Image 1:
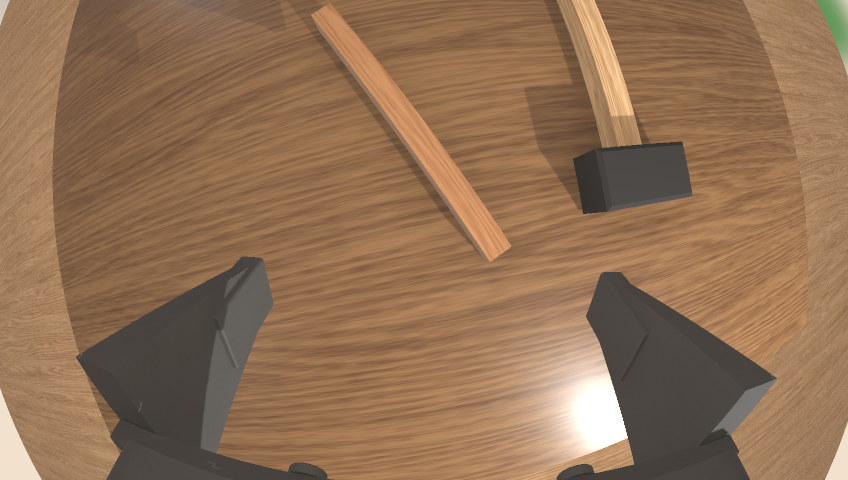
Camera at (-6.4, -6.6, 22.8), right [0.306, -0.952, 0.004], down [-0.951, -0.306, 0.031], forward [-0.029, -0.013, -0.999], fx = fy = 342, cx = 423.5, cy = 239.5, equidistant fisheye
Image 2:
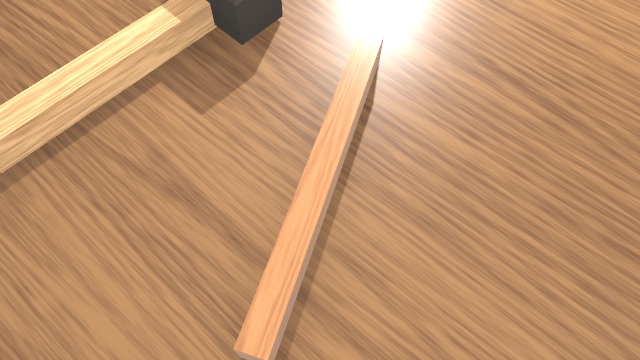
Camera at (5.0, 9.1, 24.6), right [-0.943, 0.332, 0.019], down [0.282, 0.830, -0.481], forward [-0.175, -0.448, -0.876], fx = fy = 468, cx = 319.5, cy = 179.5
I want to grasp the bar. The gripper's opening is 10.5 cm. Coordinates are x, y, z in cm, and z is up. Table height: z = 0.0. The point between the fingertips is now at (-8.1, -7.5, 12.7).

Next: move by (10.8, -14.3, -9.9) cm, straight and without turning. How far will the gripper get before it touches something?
About 19.1 cm
